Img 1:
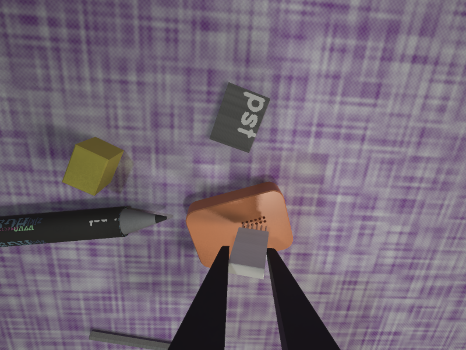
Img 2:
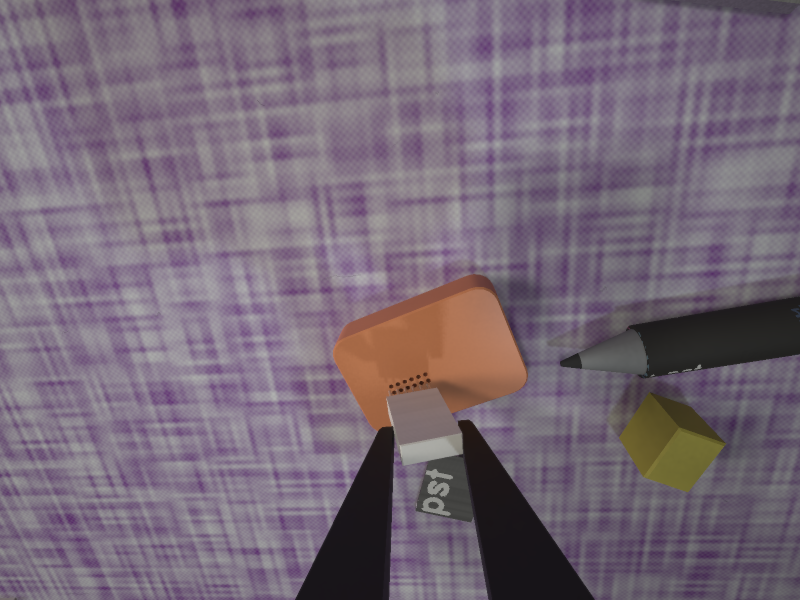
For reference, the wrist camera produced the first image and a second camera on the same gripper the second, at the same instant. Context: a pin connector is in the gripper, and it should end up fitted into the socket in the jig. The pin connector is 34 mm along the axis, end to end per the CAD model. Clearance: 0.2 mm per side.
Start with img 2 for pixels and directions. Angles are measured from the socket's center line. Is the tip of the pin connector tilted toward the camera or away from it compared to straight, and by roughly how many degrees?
Away from the camera, 8.0°

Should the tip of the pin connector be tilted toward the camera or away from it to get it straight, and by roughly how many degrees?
Toward the camera, 8.0°

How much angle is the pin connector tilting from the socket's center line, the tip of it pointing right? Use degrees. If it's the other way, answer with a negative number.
-12.3

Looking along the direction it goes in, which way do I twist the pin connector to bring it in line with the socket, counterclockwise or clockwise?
Twist it 17.9° counterclockwise.
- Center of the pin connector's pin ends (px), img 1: (254, 226)
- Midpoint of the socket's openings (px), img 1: (253, 222)
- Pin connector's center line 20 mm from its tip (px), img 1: (249, 250)
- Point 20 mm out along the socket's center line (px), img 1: (258, 242)
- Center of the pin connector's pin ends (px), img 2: (409, 391)
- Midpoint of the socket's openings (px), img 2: (409, 383)
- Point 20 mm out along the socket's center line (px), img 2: (406, 419)
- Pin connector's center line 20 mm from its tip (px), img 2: (421, 422)
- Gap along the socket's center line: 5 mm
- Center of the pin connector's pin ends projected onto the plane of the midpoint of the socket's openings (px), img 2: (409, 383)
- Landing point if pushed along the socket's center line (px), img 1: (253, 222)

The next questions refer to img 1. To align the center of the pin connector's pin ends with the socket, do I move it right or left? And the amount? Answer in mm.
0 mm
